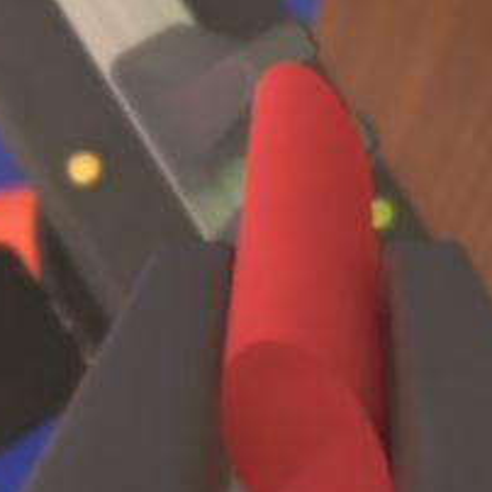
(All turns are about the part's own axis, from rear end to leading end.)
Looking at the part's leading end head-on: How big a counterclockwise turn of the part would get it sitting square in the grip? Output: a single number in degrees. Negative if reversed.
19

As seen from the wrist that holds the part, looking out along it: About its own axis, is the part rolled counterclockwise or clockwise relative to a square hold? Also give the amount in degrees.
19° counterclockwise
